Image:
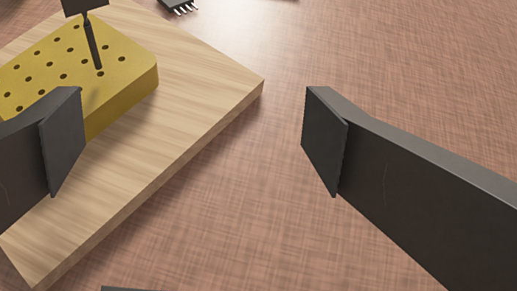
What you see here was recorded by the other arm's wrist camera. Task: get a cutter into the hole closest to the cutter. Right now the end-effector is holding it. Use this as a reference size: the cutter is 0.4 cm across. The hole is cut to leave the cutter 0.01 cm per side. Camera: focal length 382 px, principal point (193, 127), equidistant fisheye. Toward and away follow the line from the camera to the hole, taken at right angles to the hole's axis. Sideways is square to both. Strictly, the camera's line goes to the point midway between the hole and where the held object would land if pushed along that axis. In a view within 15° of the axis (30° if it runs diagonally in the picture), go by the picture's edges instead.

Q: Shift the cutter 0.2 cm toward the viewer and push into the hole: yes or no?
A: No. That move goes the wrong way. Shift the cutter 0.2 cm away from the viewer. Then guide it straight in.
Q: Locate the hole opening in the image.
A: (100, 73)
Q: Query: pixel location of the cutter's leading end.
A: (98, 67)
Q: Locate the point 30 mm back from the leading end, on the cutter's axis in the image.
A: (86, 23)
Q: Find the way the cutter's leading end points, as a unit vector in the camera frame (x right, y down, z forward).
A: [0.02, 0.58, 0.81]
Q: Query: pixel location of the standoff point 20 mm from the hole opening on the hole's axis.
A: (92, 46)
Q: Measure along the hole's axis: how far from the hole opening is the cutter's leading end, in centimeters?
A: 0.7 cm
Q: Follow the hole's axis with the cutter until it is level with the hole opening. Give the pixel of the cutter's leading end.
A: (101, 76)
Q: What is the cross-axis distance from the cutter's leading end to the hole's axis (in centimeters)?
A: 0.2 cm
